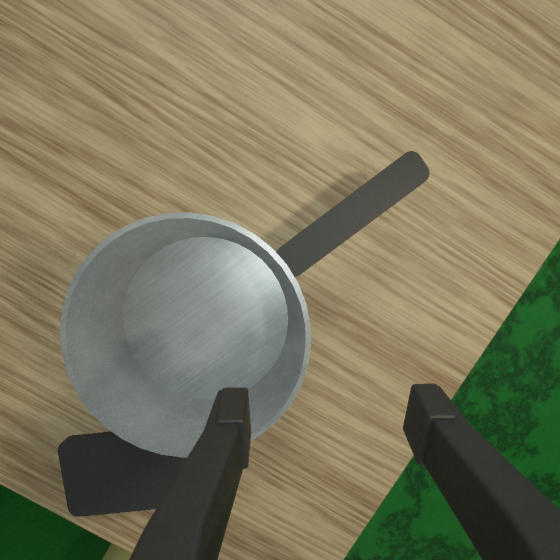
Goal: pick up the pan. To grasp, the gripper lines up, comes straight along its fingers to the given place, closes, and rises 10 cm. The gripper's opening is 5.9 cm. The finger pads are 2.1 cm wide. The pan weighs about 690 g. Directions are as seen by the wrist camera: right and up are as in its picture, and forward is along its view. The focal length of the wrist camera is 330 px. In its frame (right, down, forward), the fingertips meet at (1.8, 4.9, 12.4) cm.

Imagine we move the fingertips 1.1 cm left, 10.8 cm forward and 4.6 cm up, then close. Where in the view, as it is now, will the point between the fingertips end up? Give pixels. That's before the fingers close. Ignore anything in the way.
(290, 283)

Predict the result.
It swings in the fingers, since they grip too far from its center of mass.
